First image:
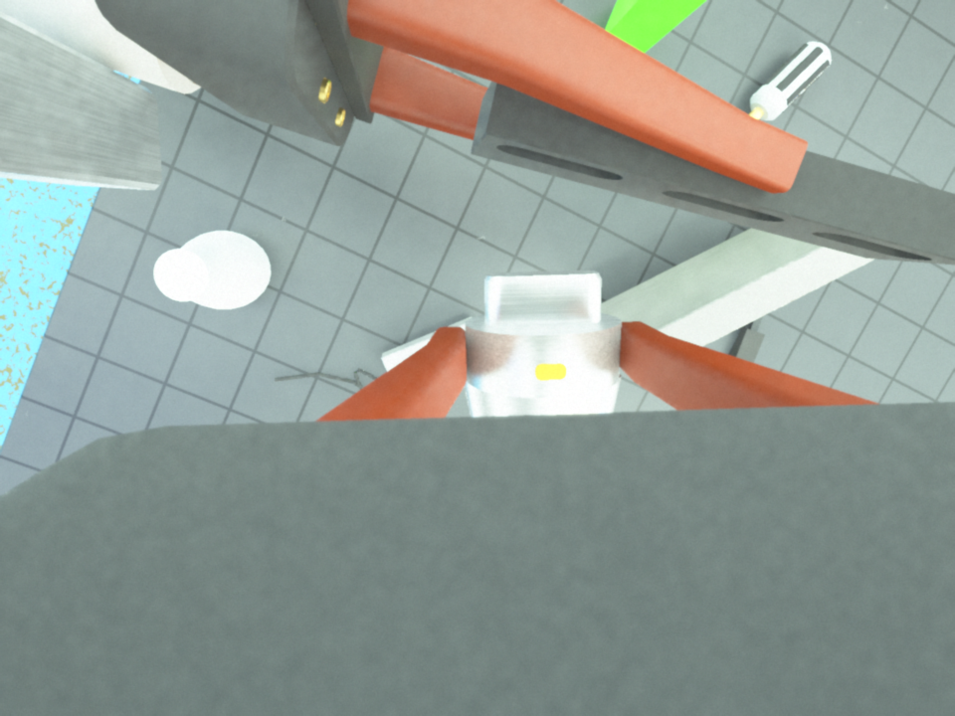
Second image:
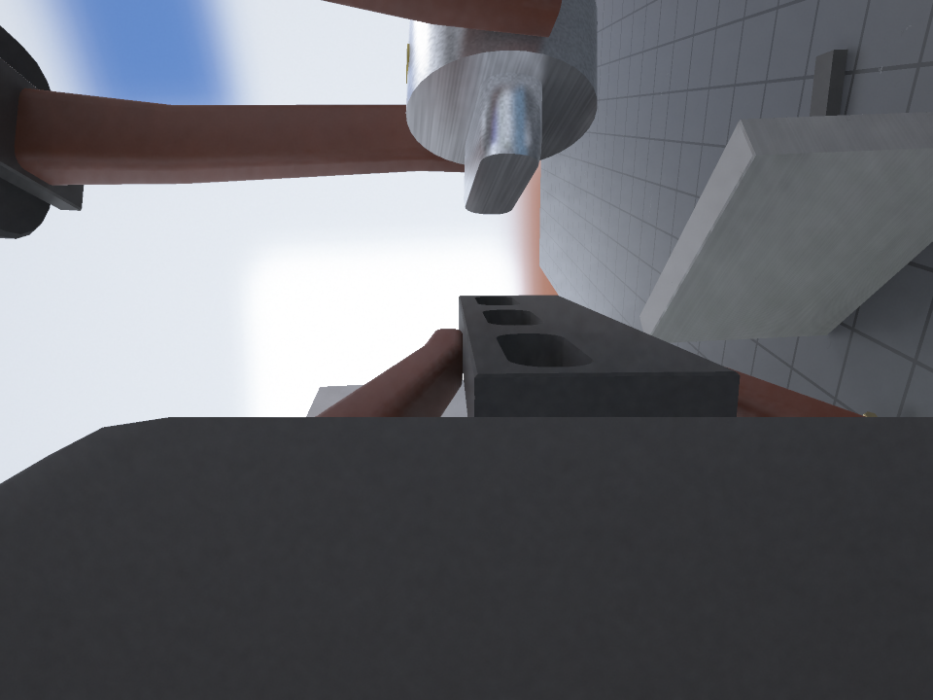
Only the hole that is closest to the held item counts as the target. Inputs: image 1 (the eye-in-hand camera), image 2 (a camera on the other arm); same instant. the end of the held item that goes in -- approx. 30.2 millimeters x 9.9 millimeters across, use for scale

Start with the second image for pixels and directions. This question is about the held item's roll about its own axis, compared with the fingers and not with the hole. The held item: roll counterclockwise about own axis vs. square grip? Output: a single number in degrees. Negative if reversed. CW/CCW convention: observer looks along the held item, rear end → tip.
0
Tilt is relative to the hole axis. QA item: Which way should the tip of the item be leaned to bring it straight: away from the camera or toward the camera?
The tip should be leaned 15° away from the camera.
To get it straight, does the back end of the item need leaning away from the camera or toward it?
Toward the camera
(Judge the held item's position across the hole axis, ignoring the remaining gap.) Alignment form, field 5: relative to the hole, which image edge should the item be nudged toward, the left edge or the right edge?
Right edge
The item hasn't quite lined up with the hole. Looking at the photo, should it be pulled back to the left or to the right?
It should be pulled back to the right.
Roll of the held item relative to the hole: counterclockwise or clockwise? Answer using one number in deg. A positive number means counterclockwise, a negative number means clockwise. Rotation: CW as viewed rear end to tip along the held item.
5
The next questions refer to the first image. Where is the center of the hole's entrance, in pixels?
[559, 163]
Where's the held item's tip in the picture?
[542, 273]
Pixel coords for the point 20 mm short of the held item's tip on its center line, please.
[542, 348]
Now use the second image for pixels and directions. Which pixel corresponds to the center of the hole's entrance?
[539, 347]
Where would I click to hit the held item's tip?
[498, 188]
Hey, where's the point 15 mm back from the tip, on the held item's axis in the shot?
[499, 107]
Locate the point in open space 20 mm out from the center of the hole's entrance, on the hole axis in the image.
[541, 237]
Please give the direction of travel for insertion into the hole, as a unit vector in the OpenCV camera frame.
[0.00, 0.98, 0.17]
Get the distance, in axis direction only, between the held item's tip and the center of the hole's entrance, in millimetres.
29
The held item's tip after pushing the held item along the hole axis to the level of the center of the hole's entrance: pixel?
[496, 346]
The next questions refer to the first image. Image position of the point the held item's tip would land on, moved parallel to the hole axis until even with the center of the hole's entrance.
[571, 160]
